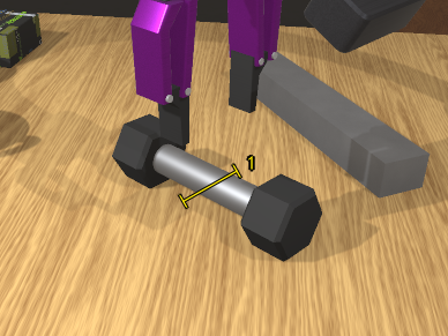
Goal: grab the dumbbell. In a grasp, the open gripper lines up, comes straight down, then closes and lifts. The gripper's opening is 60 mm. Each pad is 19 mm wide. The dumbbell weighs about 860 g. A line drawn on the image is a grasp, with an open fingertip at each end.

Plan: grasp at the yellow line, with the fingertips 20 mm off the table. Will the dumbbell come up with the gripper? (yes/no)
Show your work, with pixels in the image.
Open fingertips: (183, 201) and (236, 171)
Way in: clear.
The fingers overlap it by 15 mm from their tips.
Width at the pads: 24 mm
Once gripped, the pads press on it head-on.
Weight: about 860 g
Center of mass: (210, 181), 1 mm horizontally from the middle of where it's gripped
The pads can hold that.
Answer: yes
